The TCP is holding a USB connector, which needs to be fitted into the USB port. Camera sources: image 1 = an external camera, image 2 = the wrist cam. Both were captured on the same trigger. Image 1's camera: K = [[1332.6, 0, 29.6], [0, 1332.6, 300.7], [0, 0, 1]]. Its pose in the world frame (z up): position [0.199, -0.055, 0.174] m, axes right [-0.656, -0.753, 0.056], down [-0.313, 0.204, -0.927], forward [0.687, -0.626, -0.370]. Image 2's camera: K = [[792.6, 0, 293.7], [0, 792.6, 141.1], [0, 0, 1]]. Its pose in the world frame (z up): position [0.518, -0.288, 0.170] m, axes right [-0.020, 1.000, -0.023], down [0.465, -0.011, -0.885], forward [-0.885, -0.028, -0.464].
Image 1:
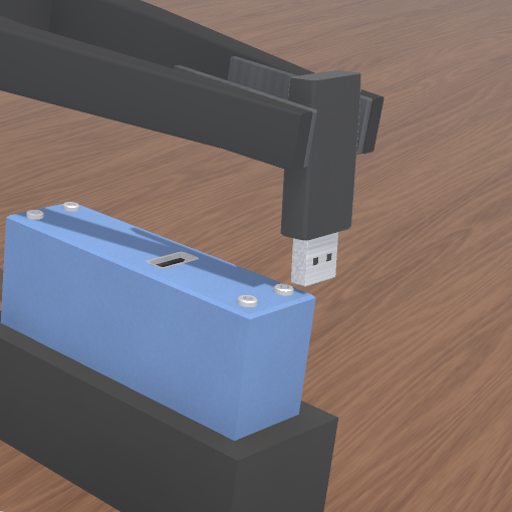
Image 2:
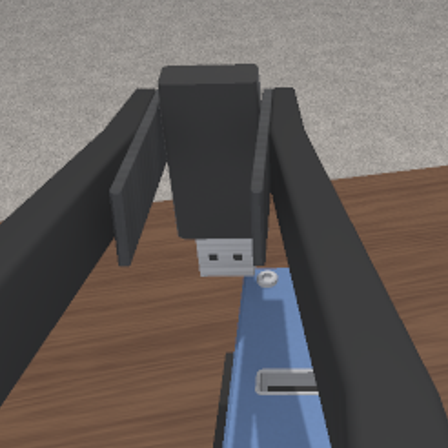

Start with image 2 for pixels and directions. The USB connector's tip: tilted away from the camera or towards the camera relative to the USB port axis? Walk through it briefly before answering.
If it were straight, the USB connector would be seen about 53° from end-on
It's seen about 48° from end-on
Its back end leans 53 - 48 = 5° towards the camera, so its tip points away from the camera
Answer: Away
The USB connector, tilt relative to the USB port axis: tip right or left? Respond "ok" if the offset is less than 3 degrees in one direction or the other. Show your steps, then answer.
Tip at (228, 269)
30 mm back along its center line: (217, 157)
If it were straight, that would be at (219, 150)
The difference has a component of 2.3 px left
At about 4.97 px/mm, that's 2.3 / 4.97 = 0.5 mm
Its back end leans asin(0.5 / 30) = 1° that way, so its tip points right
Answer: ok
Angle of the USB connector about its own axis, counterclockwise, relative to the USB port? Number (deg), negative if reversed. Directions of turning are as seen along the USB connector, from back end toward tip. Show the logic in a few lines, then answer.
Across its tip, its midline runs from (201, 270) to (255, 269)
Matched to the USB port, that would run from (201, 270) to (255, 269)
So it's rolled about 0°
Answer: 0
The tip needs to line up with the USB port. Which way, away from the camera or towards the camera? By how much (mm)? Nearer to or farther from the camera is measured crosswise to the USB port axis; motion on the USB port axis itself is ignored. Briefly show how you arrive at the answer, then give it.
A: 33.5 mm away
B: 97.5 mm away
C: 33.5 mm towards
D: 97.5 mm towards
Image 2: tip at (228, 269), USB port at (293, 381)
Image 1: tip at (313, 280), USB port at (172, 260)
Let g be the gap along the axis, d the offset away from image 2's camera, and s the offset to the right in image 2
s ≈ -11.8 mm
In image 2 it looks 24.2 mm out along the axis: 0.71 g + 0.7 d + 0.04 s = 24.2
In image 1 it looks -1.6 mm out along the axis: 0.94 g - 0.19 d - 0.27 s = -1.6
Solving: g = 1.7 mm, d = 33.5 mm
Answer: C
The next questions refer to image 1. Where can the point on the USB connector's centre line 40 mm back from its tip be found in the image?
(323, 114)
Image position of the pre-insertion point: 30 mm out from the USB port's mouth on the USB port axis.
(184, 143)
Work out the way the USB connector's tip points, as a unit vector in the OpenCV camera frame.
[0.00, 0.95, 0.30]
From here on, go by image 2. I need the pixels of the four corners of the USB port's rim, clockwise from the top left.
(260, 372), (326, 372), (327, 391), (259, 391)
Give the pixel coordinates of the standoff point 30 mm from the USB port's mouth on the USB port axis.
(289, 249)
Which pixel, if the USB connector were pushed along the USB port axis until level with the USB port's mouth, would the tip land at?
(228, 276)
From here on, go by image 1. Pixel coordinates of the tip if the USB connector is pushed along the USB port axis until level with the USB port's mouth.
(312, 287)
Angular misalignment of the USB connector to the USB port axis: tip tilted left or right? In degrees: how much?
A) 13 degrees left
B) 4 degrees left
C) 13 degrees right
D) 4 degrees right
D
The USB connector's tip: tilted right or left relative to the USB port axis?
Right
